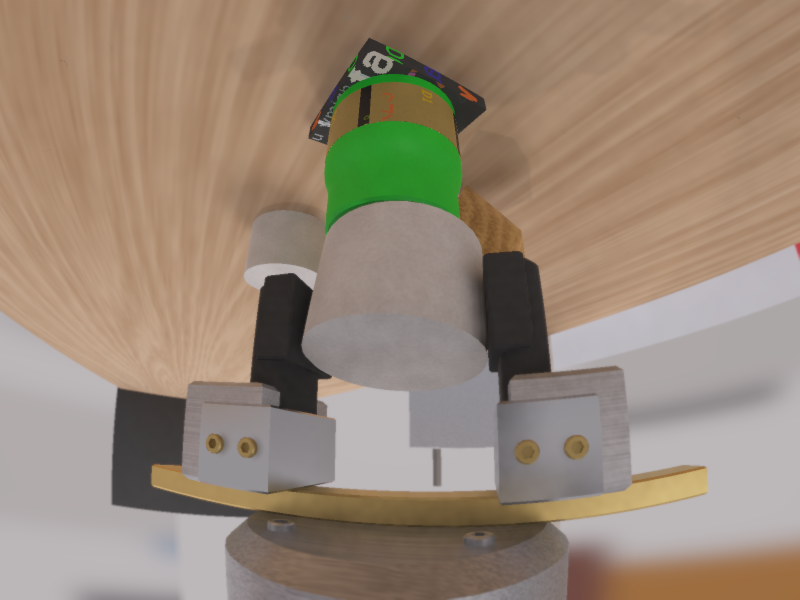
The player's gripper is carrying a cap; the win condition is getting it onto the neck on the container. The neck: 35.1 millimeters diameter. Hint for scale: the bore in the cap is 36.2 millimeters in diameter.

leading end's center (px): [402, 258]
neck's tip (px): [392, 236]
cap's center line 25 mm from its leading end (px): [394, 350]
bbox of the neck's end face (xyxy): [327, 199, 458, 264]
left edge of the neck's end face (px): [328, 237]
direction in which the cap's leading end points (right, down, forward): [0.07, -0.84, 0.53]
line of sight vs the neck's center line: 61 degrees
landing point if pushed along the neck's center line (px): [402, 234]
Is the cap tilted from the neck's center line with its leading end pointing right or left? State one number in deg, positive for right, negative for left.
4
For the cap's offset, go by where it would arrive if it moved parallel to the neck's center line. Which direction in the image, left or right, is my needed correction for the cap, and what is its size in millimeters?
Left, 2.5 mm
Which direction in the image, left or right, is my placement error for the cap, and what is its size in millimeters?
Right, 2.5 mm
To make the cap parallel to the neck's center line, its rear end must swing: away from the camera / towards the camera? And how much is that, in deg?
away, 12 degrees
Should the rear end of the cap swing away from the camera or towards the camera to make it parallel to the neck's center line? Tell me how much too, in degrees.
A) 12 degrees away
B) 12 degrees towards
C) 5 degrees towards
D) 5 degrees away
A
